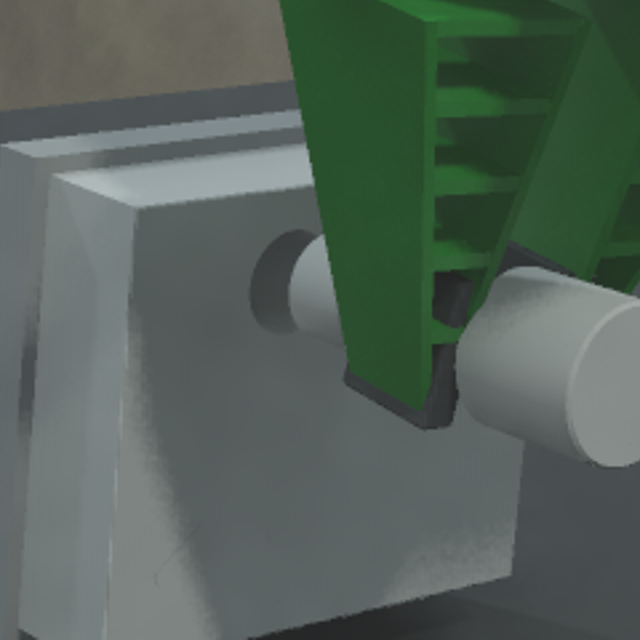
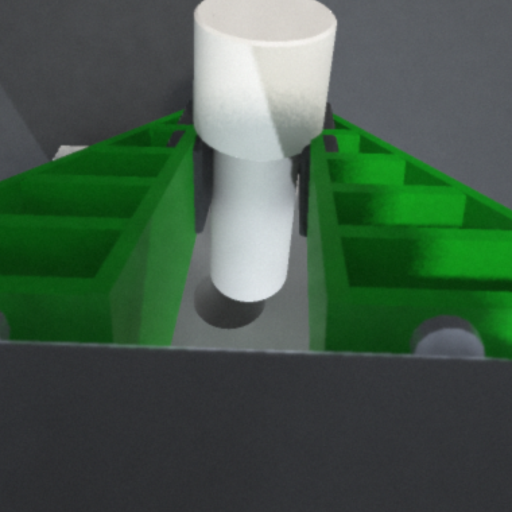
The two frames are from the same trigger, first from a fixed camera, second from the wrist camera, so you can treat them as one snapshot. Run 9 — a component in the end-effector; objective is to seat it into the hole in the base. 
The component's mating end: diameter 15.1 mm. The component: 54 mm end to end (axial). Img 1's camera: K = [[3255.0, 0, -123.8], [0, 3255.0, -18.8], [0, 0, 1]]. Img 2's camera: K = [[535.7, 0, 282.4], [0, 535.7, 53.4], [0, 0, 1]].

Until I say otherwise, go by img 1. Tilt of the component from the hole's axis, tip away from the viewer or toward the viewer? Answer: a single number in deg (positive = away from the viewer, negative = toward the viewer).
1

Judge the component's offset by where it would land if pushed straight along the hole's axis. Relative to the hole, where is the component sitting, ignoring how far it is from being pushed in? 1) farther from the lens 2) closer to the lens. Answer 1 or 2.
2

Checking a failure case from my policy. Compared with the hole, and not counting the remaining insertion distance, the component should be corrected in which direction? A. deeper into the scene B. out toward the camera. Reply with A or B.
A
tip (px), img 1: (330, 284)
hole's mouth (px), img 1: (290, 282)
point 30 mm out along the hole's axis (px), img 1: (442, 341)
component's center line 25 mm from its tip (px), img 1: (461, 329)
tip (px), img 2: (248, 268)
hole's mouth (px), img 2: (230, 296)
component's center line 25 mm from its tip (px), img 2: (255, 166)
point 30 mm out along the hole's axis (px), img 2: (234, 181)
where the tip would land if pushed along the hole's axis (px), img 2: (246, 309)
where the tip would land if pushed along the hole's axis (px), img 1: (273, 263)

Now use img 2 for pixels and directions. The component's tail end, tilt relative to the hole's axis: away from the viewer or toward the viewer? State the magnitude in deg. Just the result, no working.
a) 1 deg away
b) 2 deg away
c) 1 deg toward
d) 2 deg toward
d

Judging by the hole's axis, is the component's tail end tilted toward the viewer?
yes
